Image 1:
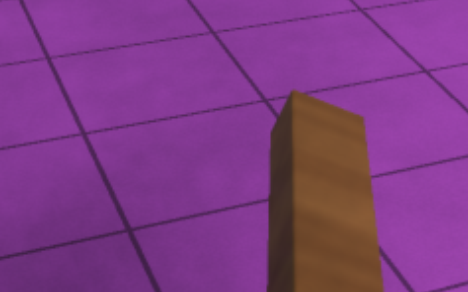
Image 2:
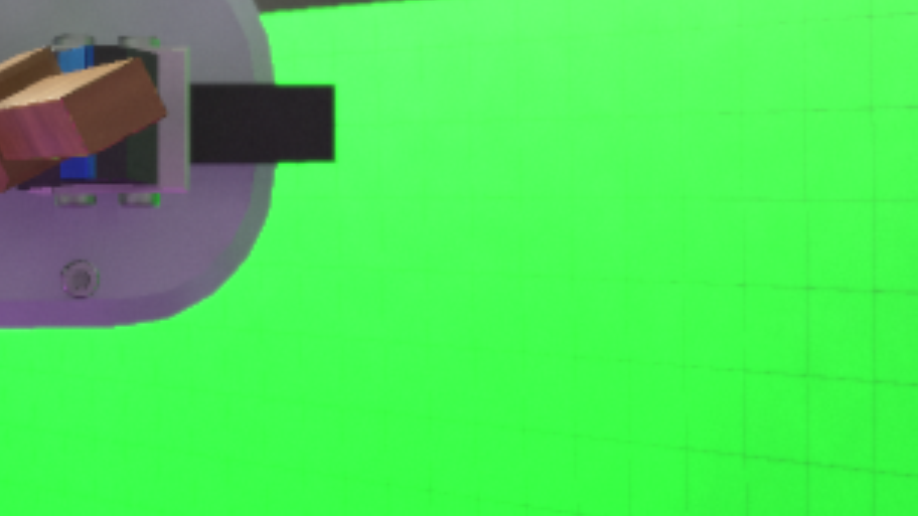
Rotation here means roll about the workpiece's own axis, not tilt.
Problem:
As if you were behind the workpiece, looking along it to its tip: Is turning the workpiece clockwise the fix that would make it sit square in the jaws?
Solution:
No

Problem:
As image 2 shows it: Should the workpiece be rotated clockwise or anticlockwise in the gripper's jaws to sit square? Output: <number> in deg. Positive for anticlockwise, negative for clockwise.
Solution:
-27

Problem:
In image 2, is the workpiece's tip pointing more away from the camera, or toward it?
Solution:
Toward
